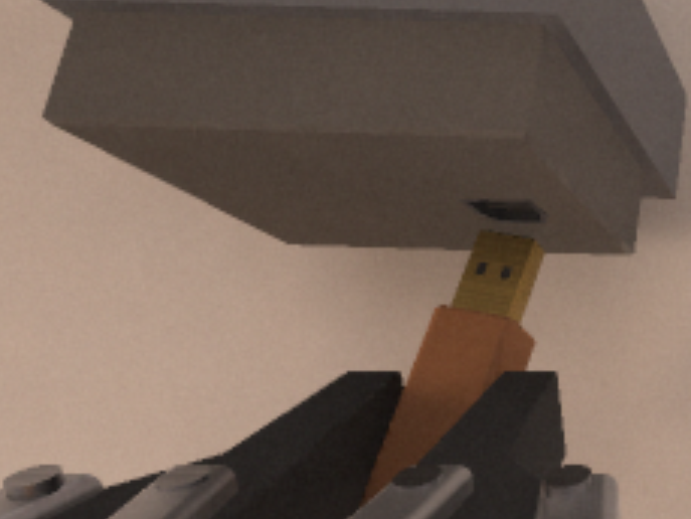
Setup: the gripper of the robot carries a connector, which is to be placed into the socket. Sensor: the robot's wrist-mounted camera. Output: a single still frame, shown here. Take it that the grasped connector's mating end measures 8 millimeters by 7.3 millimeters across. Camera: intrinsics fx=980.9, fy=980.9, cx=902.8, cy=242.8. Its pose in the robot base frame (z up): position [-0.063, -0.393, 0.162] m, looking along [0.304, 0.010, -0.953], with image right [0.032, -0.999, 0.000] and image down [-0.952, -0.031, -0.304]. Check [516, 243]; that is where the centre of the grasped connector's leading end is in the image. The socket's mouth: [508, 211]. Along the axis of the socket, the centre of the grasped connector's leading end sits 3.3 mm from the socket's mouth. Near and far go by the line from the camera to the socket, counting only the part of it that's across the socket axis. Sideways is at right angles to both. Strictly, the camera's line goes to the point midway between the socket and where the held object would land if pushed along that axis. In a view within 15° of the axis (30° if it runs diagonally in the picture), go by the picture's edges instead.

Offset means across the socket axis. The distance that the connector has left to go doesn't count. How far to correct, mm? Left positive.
1.7 mm

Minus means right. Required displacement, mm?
1.7 mm

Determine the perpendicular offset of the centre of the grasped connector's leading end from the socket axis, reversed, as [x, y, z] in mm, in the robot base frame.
[0.0, 0.0, 4.4]

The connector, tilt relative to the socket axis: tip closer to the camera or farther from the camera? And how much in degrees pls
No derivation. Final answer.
farther, 2 degrees

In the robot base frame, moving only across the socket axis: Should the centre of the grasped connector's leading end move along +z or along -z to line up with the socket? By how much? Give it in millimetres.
+z, 4.4 mm

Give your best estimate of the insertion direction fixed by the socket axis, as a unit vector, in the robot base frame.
[1.00, 0.00, 0.00]

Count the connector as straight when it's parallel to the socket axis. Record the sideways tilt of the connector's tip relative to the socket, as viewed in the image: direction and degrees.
Right, 10°
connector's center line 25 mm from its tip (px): [454, 413]
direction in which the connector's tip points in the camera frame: [0.18, -0.90, 0.39]
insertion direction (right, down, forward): [0.03, -0.95, 0.30]
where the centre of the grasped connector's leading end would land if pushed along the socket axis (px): [520, 222]
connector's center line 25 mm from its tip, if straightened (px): [488, 419]
